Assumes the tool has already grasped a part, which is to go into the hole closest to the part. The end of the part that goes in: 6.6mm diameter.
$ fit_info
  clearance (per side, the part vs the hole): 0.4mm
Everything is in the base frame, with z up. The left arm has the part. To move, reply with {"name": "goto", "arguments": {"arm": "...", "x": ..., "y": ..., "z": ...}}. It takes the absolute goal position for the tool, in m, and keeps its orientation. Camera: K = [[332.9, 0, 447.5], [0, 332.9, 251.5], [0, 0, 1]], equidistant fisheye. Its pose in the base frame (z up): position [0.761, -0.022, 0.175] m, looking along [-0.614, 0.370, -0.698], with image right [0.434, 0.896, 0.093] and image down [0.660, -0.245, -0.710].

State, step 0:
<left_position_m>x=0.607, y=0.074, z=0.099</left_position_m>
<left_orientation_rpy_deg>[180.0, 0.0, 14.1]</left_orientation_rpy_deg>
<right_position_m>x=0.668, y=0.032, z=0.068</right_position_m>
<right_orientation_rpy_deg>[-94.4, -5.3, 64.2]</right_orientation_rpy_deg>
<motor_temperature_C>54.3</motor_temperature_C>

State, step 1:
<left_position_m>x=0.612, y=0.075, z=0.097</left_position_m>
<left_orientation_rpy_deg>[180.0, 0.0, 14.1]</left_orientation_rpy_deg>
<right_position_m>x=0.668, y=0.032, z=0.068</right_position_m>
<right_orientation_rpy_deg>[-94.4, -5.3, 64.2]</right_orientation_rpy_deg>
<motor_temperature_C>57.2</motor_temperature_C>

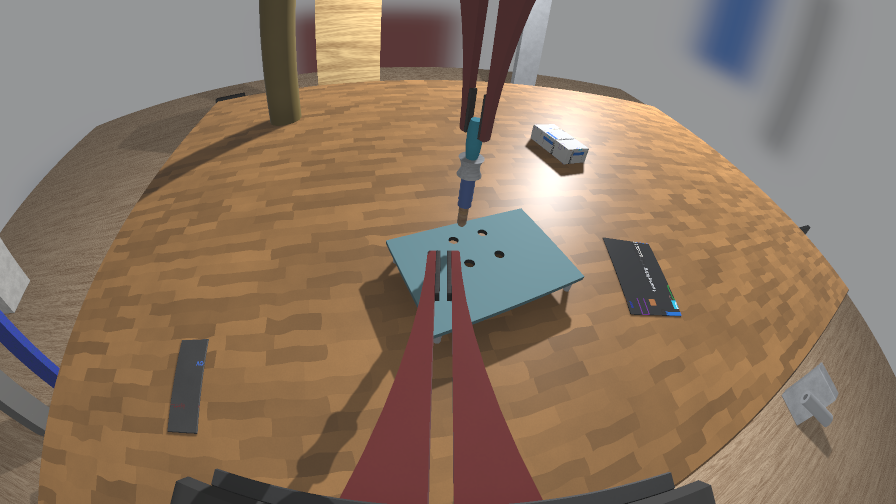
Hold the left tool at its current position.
{"name": "goto", "arguments": {"arm": "left", "x": 0.612, "y": 0.075, "z": 0.097}}
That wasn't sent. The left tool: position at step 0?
x=0.607, y=0.074, z=0.099
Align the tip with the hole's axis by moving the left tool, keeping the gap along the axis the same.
{"name": "goto", "arguments": {"arm": "left", "x": 0.613, "y": 0.070, "z": 0.097}}
